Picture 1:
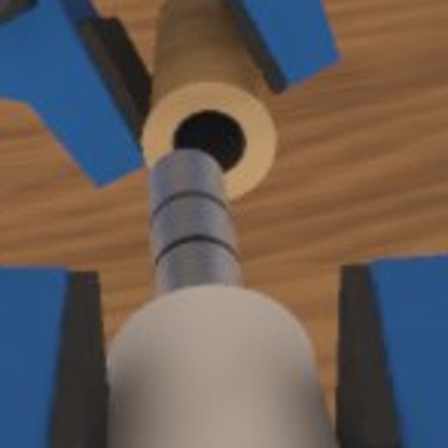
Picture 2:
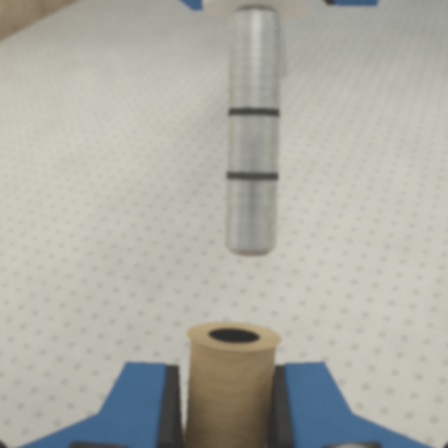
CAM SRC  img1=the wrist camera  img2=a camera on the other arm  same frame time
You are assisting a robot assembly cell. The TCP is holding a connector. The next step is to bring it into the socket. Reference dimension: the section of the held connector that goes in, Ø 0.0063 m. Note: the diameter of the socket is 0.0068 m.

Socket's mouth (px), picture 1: (209, 143)
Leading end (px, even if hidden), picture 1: (185, 178)
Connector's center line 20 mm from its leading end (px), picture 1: (200, 296)
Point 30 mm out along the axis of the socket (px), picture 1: (216, 307)
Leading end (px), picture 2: (250, 253)
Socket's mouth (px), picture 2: (234, 335)
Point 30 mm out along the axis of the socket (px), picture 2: (251, 101)
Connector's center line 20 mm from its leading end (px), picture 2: (254, 89)
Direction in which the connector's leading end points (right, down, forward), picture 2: [-0.03, 1.00, -0.09]
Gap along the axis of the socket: 11 mm
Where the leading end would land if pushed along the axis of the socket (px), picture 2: (243, 342)
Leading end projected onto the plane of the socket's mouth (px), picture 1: (185, 126)

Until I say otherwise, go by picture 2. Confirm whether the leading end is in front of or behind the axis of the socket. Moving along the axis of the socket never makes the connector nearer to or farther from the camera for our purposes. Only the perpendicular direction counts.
In front

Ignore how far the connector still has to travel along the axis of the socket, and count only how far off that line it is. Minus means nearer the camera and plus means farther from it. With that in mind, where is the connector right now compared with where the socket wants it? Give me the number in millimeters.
-2 mm

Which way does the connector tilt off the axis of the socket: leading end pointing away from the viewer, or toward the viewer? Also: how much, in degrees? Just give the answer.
Toward, 1°

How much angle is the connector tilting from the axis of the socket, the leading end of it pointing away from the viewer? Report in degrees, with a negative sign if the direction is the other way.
-1

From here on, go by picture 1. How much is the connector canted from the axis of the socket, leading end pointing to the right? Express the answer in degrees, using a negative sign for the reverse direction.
-3
